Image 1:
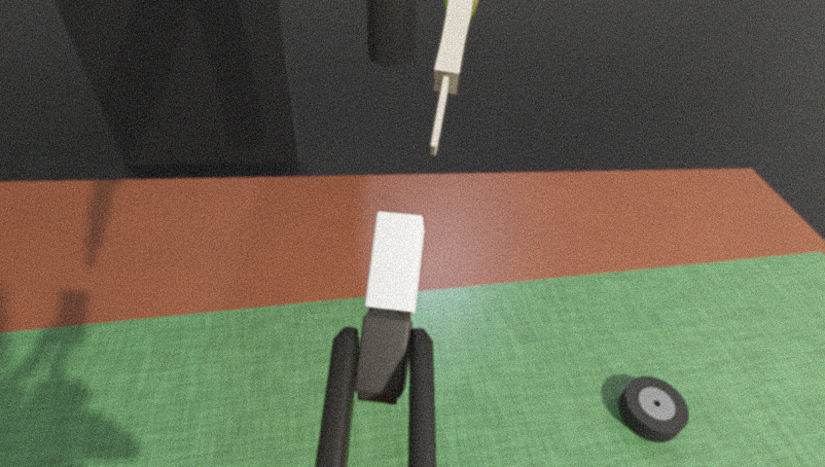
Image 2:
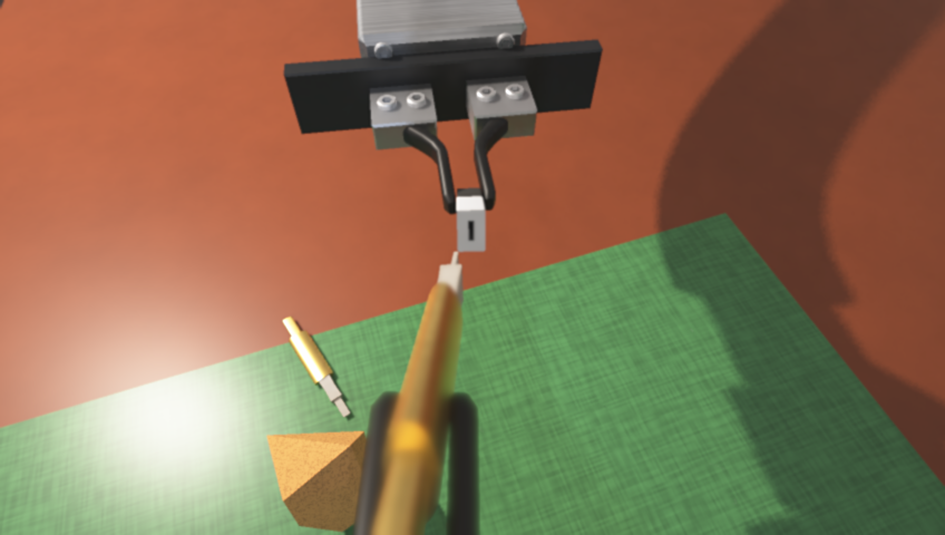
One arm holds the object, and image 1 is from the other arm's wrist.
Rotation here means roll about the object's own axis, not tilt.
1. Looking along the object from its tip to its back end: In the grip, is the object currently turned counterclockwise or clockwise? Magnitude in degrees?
clockwise, 4°
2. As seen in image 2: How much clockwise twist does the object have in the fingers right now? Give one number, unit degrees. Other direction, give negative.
-4
